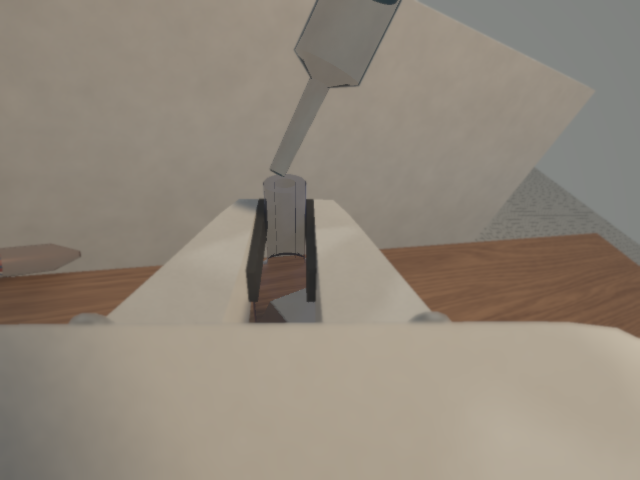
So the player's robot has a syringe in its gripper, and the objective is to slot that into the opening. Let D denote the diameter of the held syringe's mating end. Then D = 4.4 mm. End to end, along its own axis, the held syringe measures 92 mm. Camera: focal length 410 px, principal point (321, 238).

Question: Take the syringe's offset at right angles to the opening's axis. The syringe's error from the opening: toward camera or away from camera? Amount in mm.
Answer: Toward camera, 2.8 mm.
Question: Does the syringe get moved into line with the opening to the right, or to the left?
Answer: right
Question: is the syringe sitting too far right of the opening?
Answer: no
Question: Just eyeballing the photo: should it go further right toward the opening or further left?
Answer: It should go further right.
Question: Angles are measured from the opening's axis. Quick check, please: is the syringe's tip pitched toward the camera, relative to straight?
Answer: Yes
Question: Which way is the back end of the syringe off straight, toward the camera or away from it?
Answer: Away from the camera, by 18°.
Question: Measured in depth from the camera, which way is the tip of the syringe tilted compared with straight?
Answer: Toward the camera
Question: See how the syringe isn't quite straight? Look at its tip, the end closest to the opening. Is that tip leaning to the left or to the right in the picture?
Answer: Left
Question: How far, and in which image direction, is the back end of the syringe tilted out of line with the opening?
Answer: 27° to the right
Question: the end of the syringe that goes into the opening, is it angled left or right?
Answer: left
